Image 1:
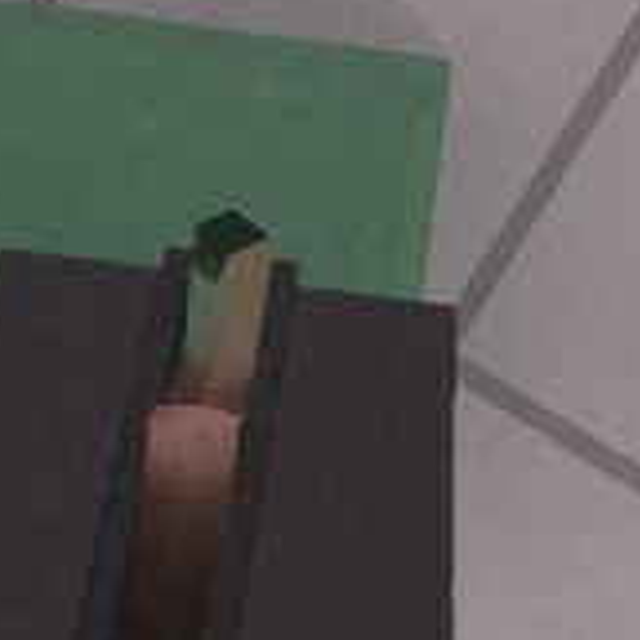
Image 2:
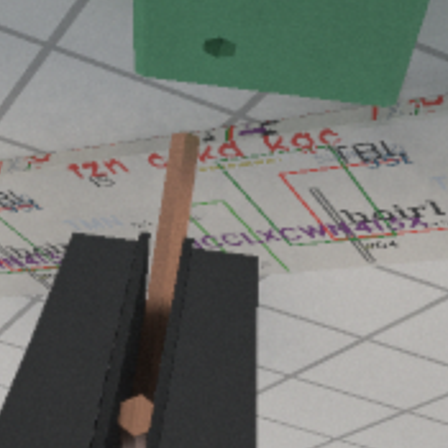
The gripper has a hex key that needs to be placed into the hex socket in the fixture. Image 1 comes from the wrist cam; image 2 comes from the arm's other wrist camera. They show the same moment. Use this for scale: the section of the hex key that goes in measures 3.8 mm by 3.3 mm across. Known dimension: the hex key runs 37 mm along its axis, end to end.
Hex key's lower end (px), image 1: (260, 277)
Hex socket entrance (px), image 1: (228, 249)
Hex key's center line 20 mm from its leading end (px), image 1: (225, 371)
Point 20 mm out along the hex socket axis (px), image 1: (192, 345)
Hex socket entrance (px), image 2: (219, 47)
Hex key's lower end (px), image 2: (186, 138)
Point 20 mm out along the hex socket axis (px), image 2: (198, 195)
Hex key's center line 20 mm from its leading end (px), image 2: (162, 302)
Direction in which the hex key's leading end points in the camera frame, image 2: [0.13, -0.84, 0.53]
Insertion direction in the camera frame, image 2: [0.14, -0.82, 0.56]
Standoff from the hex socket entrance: 11.9 mm
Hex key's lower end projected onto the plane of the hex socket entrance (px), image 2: (198, 53)
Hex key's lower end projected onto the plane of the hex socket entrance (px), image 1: (276, 225)
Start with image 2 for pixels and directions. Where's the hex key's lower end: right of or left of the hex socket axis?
Left
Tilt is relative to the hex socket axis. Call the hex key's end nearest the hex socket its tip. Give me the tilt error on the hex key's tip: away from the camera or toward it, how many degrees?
Toward the camera, 2°
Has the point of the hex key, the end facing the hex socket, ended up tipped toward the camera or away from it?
Toward the camera
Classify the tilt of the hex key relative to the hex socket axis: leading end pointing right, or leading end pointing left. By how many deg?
0°
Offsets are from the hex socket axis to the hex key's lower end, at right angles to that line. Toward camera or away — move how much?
1.8 mm toward the camera.
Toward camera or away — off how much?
1.8 mm away from the camera.
